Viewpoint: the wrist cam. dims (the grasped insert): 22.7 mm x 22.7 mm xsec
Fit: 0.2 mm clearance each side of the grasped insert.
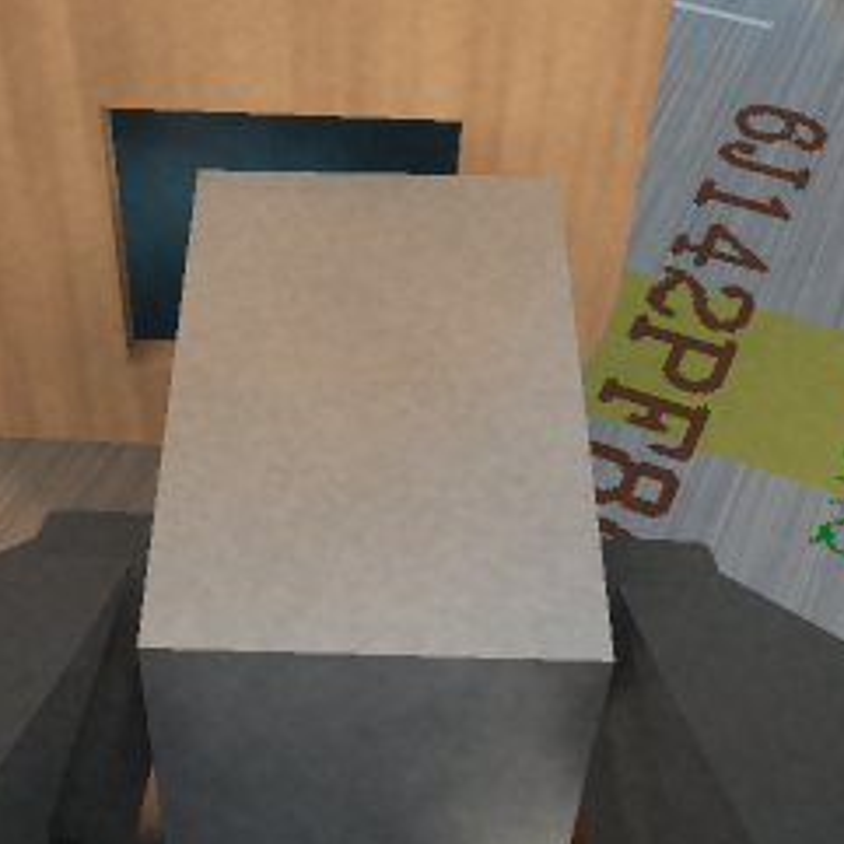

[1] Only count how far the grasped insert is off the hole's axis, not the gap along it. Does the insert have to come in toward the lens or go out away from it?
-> in

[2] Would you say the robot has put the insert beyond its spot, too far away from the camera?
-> Yes

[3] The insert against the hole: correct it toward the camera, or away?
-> toward the camera

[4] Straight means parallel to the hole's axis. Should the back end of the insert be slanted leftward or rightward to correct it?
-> It should be slanted leftward.

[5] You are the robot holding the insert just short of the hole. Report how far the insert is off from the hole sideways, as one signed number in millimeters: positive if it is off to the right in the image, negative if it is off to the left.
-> +6.5 mm
